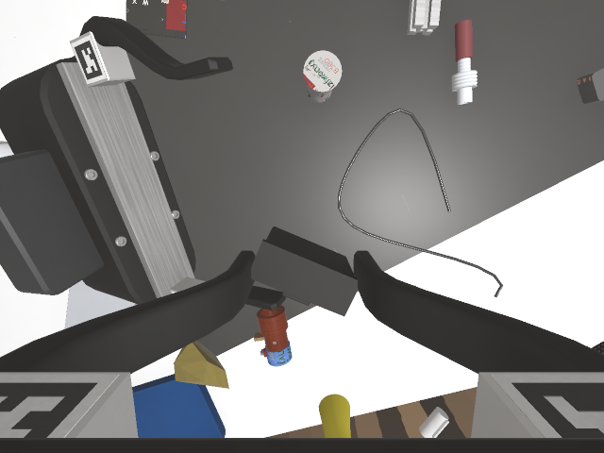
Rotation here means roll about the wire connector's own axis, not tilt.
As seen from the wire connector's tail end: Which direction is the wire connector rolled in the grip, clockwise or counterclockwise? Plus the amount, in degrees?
Clockwise, 23 degrees

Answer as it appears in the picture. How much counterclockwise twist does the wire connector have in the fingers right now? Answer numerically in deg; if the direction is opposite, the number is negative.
-23

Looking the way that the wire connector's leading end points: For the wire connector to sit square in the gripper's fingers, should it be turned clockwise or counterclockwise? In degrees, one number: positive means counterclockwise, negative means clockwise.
23
